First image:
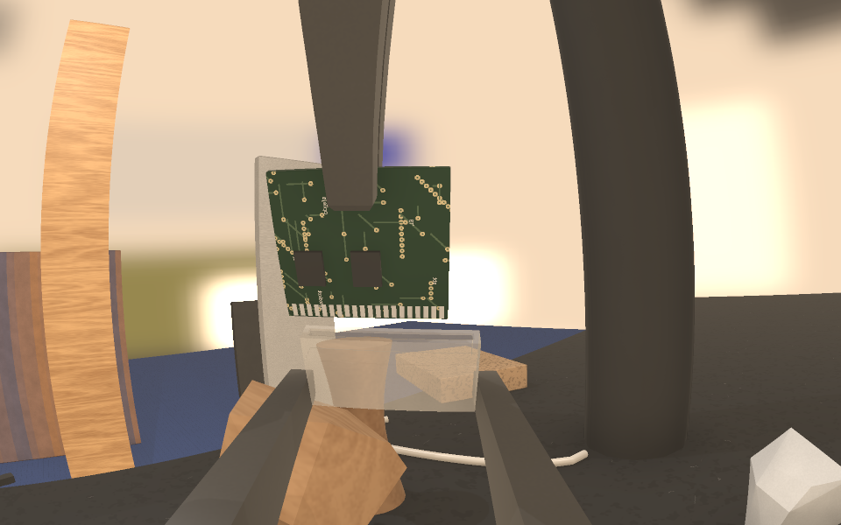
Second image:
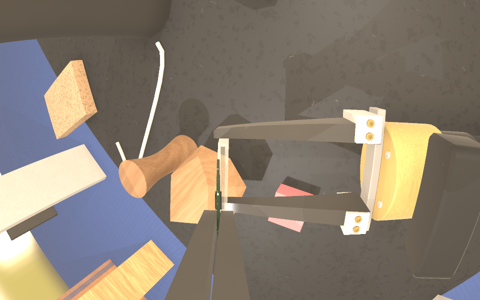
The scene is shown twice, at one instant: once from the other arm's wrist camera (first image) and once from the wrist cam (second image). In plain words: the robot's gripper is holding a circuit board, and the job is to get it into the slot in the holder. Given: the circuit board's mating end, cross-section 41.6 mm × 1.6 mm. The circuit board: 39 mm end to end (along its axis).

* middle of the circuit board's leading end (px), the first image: (366, 316)
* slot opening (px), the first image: (389, 334)
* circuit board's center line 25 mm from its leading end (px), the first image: (359, 226)
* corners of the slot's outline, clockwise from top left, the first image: (311, 329), (472, 334), (473, 339), (308, 334)
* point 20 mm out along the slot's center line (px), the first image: (386, 263)
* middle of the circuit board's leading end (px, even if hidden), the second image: (218, 191)
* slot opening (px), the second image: (222, 180)
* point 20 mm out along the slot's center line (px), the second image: (221, 193)
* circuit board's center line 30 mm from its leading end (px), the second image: (218, 216)
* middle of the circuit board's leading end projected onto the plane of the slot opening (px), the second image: (218, 188)
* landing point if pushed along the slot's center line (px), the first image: (367, 329)

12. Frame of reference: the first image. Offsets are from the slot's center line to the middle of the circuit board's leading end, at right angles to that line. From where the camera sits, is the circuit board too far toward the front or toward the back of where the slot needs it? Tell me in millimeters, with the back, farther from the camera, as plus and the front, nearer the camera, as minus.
+3.3 mm

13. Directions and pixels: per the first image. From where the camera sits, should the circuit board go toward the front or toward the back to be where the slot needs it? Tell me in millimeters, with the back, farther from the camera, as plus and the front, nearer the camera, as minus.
-3.3 mm

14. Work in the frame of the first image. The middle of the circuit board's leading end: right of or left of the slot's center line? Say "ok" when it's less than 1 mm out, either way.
left

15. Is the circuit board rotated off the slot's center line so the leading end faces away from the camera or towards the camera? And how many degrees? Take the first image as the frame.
away, 3 degrees

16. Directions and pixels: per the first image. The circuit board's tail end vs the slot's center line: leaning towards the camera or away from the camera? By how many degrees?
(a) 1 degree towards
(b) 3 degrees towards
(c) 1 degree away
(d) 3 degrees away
b

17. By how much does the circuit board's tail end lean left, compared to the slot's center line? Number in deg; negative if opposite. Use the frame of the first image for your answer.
1
